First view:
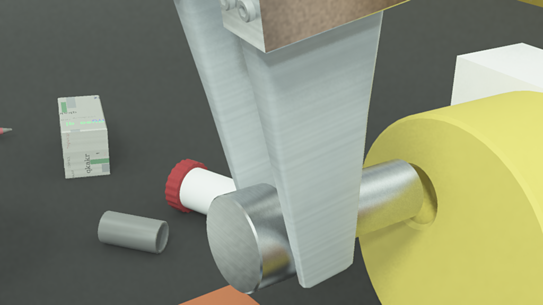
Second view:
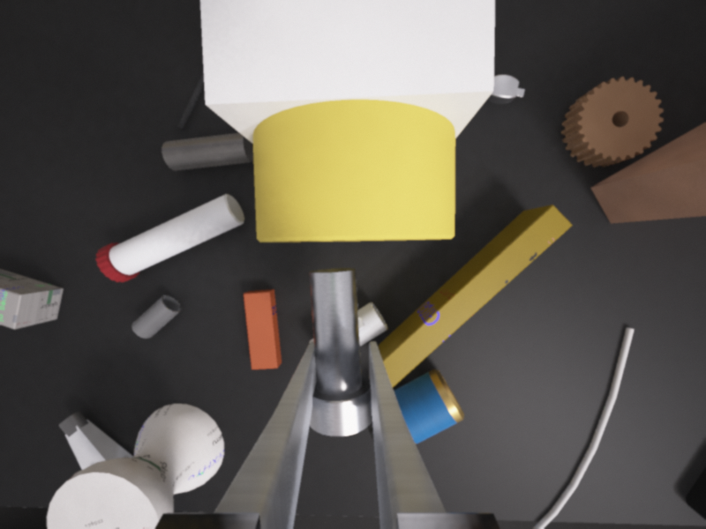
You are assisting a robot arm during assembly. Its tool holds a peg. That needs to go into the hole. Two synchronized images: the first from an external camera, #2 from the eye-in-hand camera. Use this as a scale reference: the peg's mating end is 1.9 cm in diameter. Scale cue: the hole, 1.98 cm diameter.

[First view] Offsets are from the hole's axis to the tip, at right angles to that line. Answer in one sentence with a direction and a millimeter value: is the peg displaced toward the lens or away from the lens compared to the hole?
It is displaced 11 mm toward the lens.

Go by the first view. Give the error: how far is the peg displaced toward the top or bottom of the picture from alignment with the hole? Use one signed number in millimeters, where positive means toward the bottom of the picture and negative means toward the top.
-4 mm

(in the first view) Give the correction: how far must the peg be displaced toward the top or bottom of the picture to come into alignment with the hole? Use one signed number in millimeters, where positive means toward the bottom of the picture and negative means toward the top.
+4 mm

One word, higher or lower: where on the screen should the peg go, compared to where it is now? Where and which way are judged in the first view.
lower

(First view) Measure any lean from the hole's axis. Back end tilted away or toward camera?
toward

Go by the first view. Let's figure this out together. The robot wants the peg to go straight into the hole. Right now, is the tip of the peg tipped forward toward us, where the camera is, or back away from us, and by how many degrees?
Back away from us, 2 degrees.

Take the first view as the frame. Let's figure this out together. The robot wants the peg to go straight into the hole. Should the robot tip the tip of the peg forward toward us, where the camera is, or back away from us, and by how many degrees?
Forward toward us, 2 degrees.
